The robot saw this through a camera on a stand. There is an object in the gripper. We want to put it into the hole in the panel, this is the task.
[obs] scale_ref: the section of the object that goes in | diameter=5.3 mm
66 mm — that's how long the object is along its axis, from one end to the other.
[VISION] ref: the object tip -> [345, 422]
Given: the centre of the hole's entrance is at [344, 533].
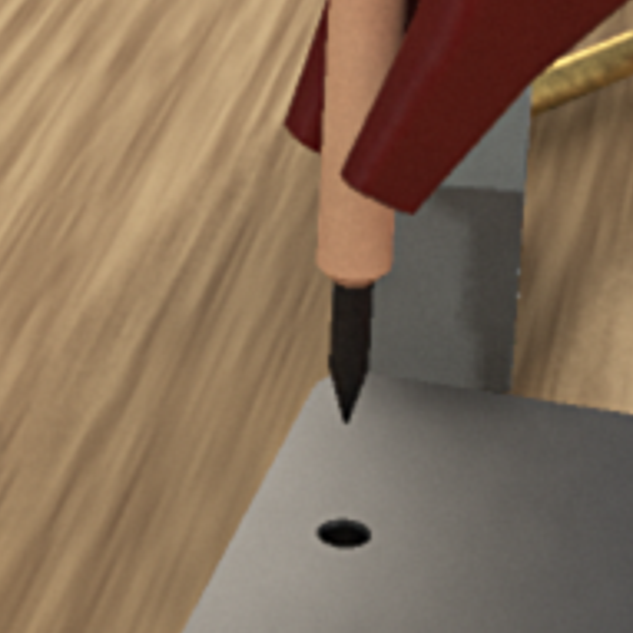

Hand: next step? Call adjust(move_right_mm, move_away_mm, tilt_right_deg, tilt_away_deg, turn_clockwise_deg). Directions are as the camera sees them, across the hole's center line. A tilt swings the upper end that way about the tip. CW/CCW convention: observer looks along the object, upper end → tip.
adjust(0.5, 0.5, 0, 0, 0)
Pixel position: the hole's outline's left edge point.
[320, 532]
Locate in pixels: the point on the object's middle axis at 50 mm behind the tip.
[364, 62]
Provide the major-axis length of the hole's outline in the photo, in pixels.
46 px
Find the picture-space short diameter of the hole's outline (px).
24 px
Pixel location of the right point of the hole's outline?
[367, 534]
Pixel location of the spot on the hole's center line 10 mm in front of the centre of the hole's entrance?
[347, 465]
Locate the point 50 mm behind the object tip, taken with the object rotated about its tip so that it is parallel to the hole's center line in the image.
[364, 62]
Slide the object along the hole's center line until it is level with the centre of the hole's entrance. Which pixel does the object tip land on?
[340, 535]
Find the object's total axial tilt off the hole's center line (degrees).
0.0°
